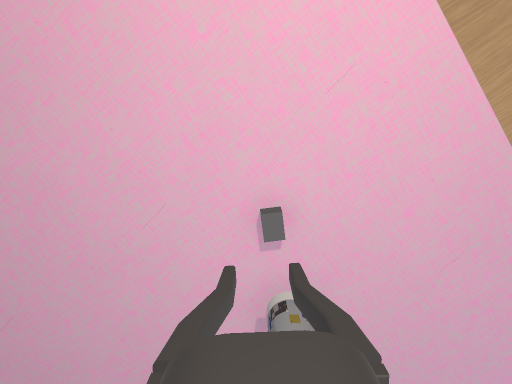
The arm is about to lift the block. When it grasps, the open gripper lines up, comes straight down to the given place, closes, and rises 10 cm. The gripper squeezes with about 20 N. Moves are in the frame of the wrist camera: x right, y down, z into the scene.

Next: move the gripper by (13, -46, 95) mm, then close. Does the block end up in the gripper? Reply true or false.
false

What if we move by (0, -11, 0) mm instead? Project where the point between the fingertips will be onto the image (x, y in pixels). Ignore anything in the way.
(262, 258)

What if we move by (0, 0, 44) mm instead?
(261, 258)

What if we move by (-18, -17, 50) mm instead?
(240, 236)

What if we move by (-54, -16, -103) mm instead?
(89, 323)

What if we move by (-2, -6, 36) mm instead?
(258, 253)

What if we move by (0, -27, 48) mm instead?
(261, 225)

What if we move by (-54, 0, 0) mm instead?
(182, 273)

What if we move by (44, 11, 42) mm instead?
(314, 271)
